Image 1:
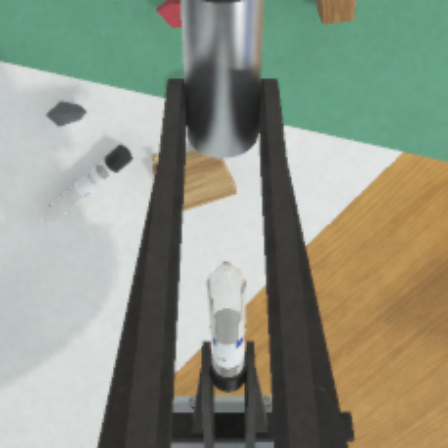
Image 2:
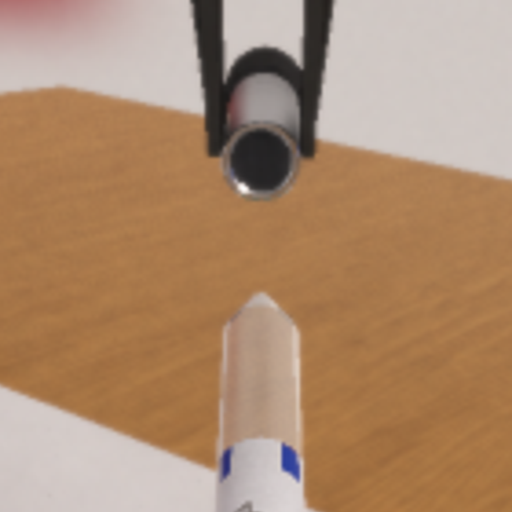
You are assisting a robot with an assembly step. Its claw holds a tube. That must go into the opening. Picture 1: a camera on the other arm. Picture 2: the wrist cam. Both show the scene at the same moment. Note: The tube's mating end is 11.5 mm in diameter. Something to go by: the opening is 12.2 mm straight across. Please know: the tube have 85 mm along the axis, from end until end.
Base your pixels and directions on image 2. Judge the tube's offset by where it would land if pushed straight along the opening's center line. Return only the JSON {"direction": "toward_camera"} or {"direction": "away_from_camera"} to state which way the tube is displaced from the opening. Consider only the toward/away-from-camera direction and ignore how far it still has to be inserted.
{"direction": "away_from_camera"}

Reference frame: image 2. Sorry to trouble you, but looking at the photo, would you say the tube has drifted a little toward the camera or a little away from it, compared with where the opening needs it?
away

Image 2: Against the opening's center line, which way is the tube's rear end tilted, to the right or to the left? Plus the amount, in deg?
1° right

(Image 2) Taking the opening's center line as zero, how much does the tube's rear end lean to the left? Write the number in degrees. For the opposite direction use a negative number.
-1

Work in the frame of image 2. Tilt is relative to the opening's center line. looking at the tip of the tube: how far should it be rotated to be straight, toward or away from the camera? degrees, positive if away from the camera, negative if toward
+9°

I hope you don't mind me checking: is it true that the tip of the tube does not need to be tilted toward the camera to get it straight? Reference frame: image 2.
Yes
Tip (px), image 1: (226, 266)
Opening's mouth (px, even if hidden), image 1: (222, 133)
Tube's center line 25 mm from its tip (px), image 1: (226, 304)
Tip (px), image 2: (260, 301)
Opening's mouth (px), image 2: (261, 162)
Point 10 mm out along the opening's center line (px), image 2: (260, 178)
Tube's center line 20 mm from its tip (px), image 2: (260, 374)
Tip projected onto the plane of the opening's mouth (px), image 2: (265, 188)
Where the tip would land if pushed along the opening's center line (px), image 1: (226, 117)
